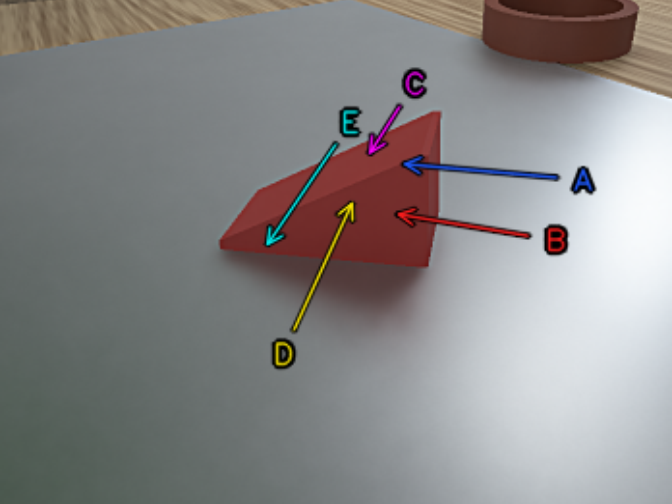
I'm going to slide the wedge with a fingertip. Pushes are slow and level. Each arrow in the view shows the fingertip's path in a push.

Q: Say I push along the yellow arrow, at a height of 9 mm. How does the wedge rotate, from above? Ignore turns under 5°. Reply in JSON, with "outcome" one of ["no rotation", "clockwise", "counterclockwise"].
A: {"outcome": "clockwise"}
